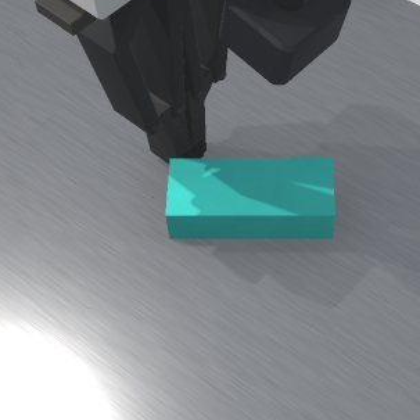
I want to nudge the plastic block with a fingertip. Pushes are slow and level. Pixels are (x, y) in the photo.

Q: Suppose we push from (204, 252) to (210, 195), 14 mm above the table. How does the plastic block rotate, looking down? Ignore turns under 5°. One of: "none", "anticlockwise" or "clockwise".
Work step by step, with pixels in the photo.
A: In the photo, it goes mostly up.
The center of mass is at (251, 198). Projected to the push's height, it's at (250, 194).
The push's line passes left of the center of mass.
Pushing up, left of the center of mass, turns it clockwise.
Answer: clockwise
